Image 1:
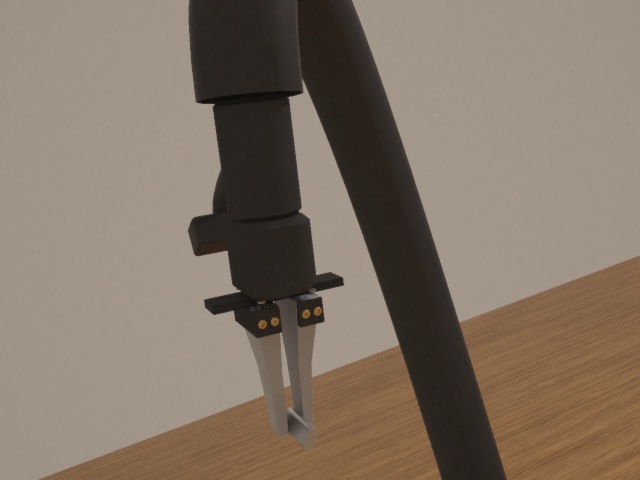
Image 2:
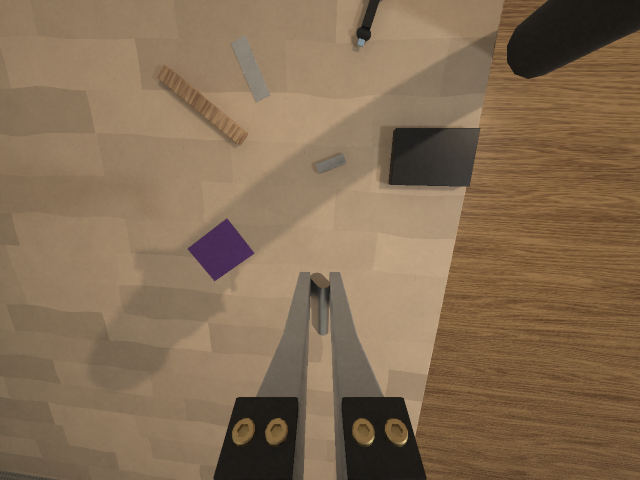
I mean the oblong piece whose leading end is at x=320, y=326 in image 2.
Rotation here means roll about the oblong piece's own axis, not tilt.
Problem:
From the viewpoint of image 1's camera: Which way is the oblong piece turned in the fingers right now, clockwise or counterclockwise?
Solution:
clockwise

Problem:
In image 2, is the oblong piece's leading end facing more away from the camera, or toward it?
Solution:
away

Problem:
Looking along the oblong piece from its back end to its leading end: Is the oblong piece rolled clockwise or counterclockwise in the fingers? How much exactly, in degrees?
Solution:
31° counterclockwise
